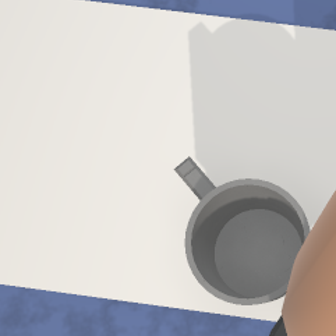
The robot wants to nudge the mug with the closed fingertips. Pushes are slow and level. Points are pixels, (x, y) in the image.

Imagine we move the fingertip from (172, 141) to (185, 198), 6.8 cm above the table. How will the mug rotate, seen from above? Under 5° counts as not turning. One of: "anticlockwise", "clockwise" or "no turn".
anticlockwise
